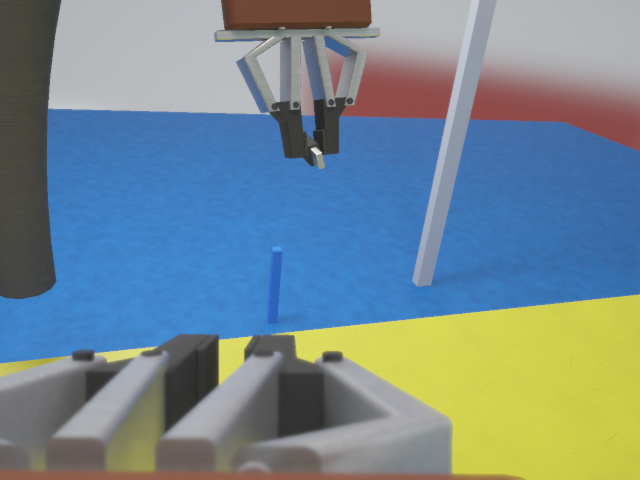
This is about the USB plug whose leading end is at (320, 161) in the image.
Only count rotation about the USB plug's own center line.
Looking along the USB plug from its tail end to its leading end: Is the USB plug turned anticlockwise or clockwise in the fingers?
Clockwise
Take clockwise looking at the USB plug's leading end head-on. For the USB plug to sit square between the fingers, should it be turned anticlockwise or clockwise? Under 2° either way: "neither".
Clockwise
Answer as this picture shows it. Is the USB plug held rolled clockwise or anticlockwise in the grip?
Anticlockwise
